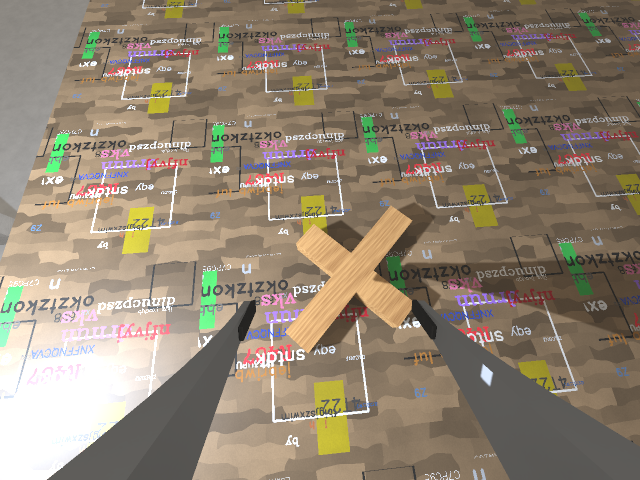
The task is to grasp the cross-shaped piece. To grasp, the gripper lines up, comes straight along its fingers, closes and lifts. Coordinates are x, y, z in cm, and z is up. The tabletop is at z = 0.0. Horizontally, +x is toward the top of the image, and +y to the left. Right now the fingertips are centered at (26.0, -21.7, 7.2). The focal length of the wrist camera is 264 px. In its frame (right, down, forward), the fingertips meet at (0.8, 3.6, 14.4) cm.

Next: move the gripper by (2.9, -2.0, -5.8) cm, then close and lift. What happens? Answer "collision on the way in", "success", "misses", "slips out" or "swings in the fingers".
slips out

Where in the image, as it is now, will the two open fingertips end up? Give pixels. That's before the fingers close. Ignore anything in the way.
(300, 276) and (407, 276)

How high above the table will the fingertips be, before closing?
1.4 cm
